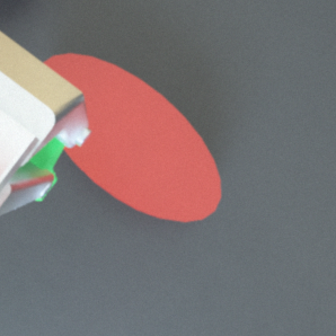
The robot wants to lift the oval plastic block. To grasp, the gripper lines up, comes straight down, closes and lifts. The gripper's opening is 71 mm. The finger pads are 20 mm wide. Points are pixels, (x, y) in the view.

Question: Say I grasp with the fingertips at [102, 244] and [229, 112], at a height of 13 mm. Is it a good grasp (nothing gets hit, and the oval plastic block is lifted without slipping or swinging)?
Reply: Yes.
